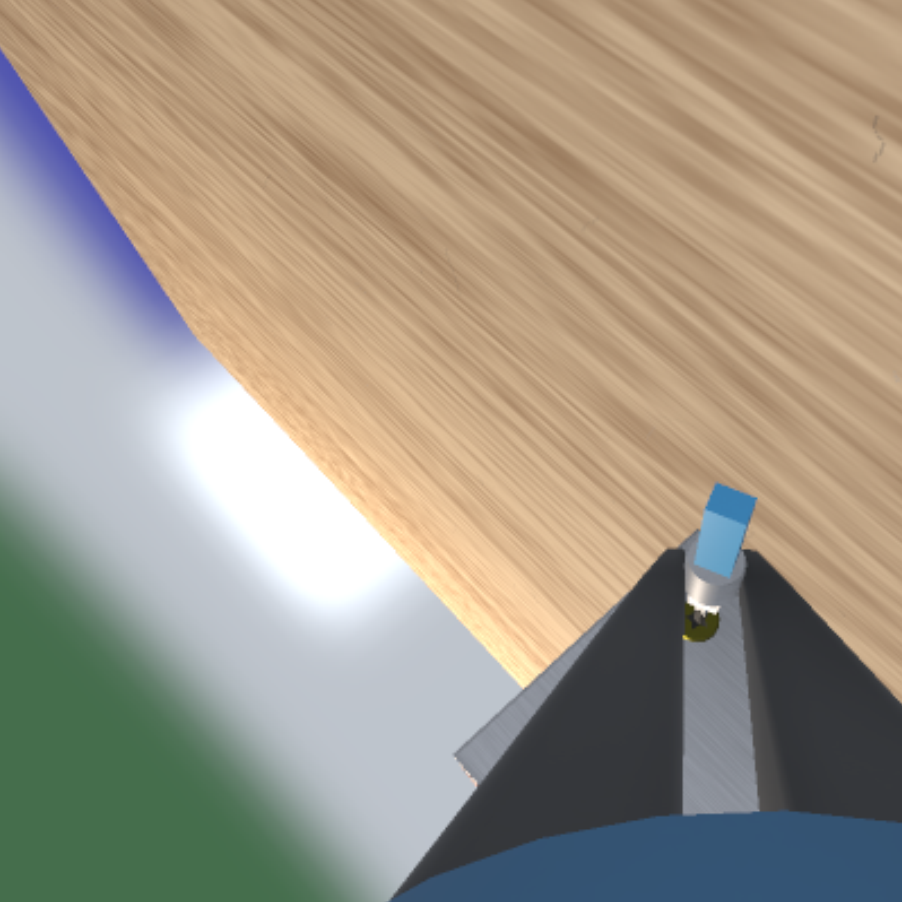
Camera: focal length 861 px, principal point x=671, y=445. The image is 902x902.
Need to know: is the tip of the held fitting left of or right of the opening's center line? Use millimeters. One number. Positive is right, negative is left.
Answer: +1.0
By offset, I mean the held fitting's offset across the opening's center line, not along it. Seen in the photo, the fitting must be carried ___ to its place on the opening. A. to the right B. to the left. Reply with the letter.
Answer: B
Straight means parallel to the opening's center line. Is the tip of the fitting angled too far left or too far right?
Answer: Too far left
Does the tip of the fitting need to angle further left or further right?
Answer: Further right
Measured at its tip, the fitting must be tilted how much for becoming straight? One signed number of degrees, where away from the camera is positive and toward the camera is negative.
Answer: -5°
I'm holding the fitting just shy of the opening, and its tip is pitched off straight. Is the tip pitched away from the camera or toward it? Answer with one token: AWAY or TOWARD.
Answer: AWAY
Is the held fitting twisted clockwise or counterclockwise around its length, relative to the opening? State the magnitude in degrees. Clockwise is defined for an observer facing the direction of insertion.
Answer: Unclear from this view: somewhere between 8° counterclockwise and 37° counterclockwise. A closer look or another angle would help.
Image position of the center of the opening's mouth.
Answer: x=697, y=618
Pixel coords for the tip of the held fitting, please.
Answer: x=704, y=606
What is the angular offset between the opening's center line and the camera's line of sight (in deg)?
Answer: 22°
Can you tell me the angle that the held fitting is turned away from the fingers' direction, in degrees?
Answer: 44°
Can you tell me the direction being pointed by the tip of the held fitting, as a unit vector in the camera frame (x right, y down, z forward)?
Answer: [-0.04, 0.46, 0.89]
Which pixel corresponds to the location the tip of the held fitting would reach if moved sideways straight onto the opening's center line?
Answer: x=699, y=606
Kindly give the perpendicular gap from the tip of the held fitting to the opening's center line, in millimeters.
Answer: 1.0 mm
